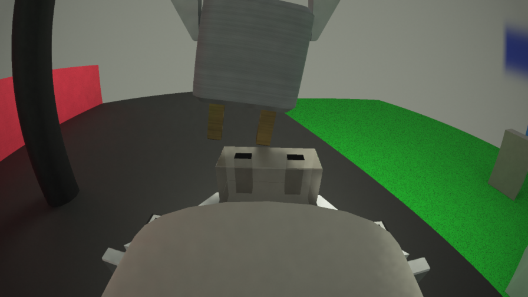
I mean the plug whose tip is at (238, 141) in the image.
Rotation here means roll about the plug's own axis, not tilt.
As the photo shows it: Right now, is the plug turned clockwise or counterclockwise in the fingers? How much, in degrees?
0°

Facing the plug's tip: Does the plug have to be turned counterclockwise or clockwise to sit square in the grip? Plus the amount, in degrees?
0°

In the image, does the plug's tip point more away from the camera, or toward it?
Away

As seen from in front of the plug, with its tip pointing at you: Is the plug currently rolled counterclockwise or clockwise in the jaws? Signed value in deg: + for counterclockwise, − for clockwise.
0
